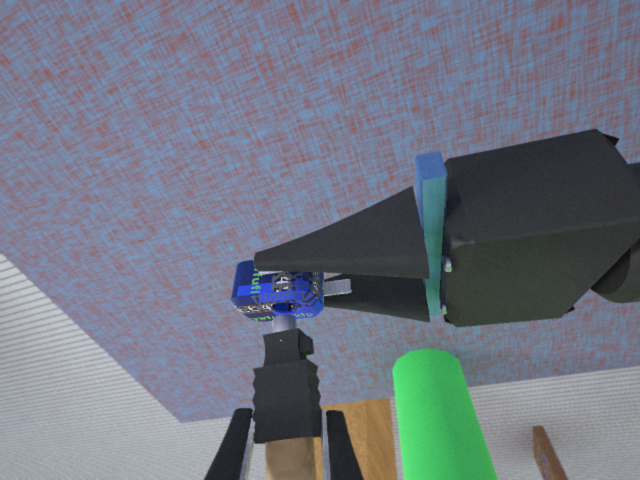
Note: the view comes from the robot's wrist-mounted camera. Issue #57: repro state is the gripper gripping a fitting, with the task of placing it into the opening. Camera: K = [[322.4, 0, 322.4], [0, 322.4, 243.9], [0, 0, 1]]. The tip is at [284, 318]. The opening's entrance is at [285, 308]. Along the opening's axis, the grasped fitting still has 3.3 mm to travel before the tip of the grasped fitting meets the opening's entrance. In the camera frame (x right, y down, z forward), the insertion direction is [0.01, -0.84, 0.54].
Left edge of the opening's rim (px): [272, 307]
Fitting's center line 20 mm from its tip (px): [287, 379]
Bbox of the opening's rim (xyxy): [272, 303, 298, 312]
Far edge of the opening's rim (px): [284, 312]
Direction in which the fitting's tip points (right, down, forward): [-0.10, -0.83, 0.54]
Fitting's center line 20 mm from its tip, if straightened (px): [279, 379]
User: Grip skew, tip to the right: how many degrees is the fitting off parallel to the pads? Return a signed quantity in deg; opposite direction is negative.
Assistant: -7
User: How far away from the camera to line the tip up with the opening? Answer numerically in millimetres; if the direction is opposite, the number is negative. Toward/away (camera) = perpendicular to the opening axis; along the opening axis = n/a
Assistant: -1.4
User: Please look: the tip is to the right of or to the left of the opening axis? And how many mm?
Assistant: 0.0 mm
